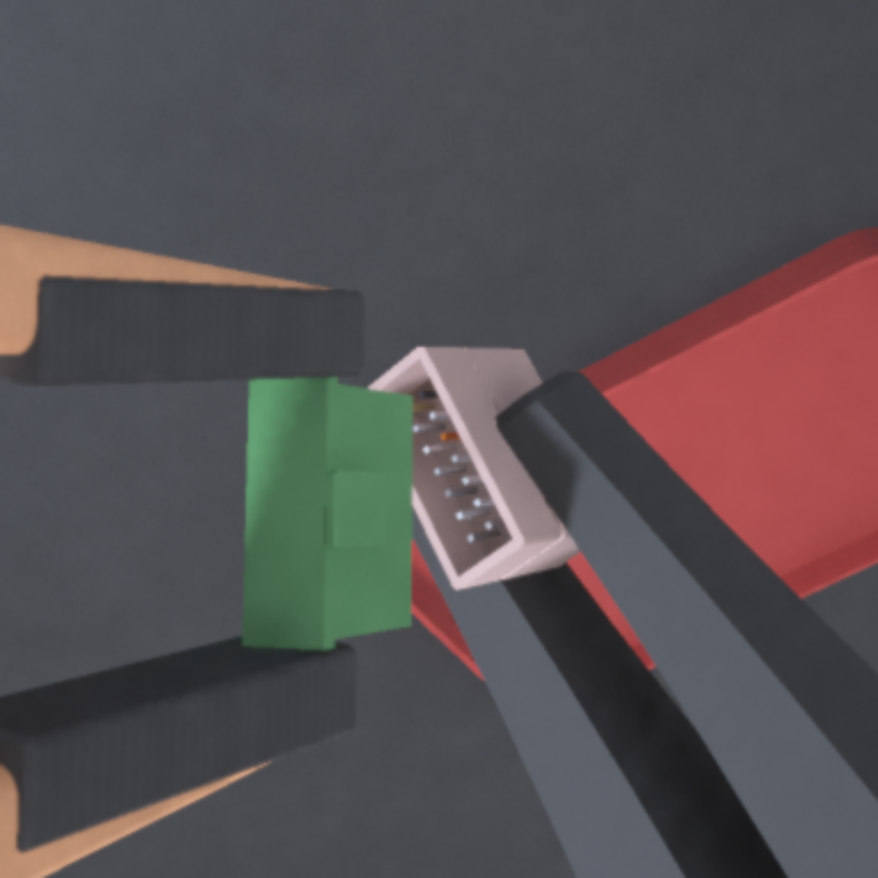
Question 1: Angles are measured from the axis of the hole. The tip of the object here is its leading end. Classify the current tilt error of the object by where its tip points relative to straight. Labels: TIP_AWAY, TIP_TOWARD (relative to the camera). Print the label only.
TIP_AWAY
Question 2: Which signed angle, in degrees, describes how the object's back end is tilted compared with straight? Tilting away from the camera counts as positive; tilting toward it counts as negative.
-10°
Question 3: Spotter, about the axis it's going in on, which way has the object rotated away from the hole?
Clockwise
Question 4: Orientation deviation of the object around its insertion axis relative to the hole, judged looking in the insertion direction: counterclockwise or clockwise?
clockwise
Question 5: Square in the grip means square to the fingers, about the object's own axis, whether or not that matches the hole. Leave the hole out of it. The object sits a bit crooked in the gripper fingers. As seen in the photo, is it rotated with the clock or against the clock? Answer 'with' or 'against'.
against
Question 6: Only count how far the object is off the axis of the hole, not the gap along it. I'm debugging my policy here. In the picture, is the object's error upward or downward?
Downward
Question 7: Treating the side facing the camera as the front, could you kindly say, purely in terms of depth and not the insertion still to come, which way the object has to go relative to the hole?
Toward the back
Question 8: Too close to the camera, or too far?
Too close.
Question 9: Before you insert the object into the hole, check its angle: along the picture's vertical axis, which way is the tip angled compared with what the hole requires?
Down
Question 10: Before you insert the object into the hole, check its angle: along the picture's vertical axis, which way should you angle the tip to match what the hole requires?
Up
